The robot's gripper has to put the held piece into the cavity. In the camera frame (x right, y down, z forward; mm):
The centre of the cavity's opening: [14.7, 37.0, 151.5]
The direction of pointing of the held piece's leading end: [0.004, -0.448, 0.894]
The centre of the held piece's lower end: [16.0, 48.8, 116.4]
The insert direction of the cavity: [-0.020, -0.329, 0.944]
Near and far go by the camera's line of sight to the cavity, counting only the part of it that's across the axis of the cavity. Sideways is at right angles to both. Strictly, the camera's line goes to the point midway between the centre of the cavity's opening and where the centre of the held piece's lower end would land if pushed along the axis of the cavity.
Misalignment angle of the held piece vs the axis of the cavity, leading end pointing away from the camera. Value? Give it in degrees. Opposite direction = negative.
-7.0

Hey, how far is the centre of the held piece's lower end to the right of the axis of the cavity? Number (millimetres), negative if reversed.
0.7

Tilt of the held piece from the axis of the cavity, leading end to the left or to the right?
Right
